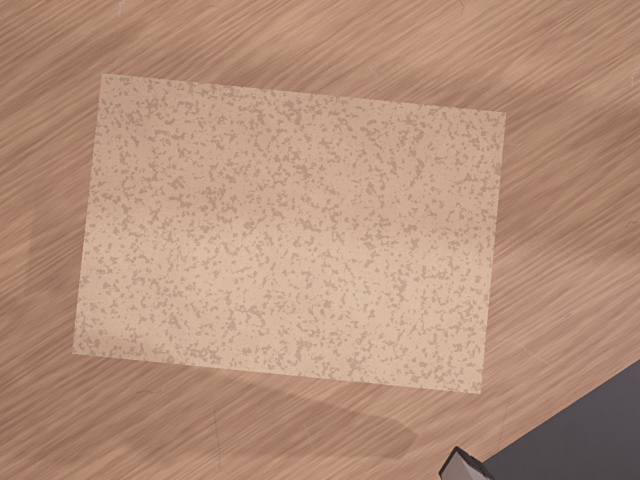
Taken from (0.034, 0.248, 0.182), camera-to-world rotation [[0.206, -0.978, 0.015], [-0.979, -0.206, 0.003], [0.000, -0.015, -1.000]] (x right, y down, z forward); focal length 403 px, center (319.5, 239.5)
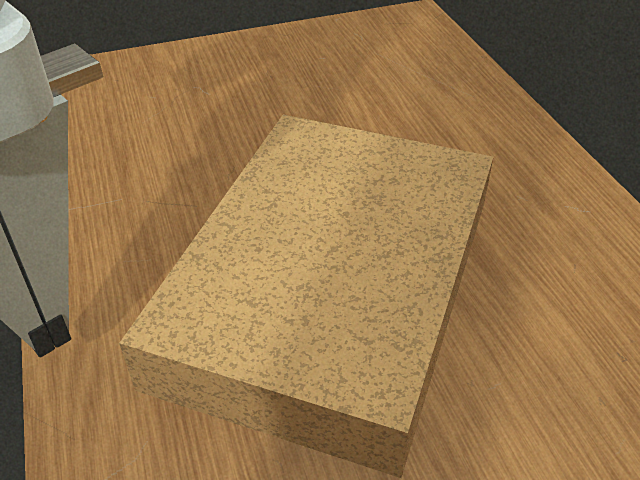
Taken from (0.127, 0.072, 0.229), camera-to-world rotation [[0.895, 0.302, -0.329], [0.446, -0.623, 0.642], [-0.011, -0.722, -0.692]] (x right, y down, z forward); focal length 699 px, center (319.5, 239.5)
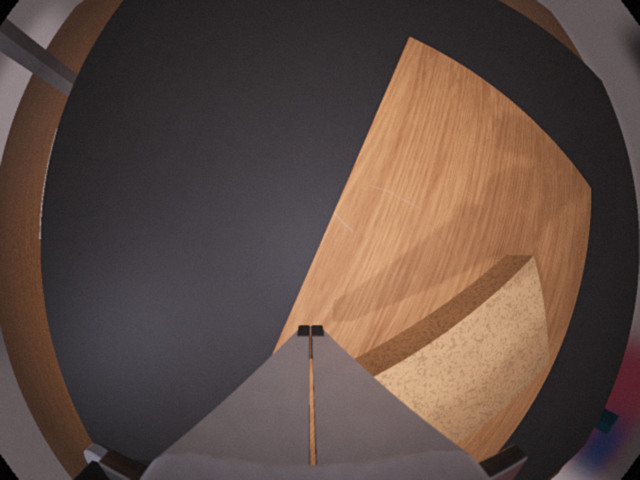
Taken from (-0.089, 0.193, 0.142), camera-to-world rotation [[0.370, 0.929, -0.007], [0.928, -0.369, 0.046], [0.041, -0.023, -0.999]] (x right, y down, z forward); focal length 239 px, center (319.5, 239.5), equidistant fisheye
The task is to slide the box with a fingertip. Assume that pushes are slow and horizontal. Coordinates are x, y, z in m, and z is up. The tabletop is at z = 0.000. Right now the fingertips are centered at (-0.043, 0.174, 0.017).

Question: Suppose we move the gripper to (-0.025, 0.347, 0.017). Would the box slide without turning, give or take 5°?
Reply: Yes

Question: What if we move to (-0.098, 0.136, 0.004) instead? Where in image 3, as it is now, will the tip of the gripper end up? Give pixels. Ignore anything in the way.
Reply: (217, 266)

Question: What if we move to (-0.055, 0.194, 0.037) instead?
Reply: (340, 313)

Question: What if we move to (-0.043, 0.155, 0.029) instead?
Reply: (276, 355)

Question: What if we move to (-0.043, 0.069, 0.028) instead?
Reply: (159, 383)

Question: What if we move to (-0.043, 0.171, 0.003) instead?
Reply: (305, 329)
